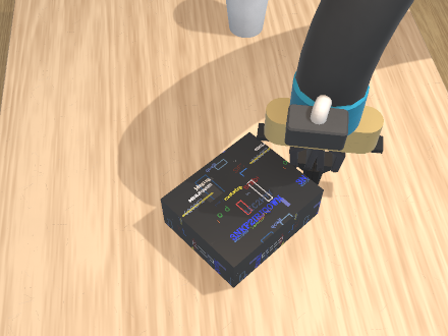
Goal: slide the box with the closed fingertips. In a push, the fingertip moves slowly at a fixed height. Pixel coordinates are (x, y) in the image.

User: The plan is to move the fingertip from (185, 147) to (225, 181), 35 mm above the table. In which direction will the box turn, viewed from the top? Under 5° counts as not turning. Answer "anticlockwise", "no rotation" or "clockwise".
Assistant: no rotation
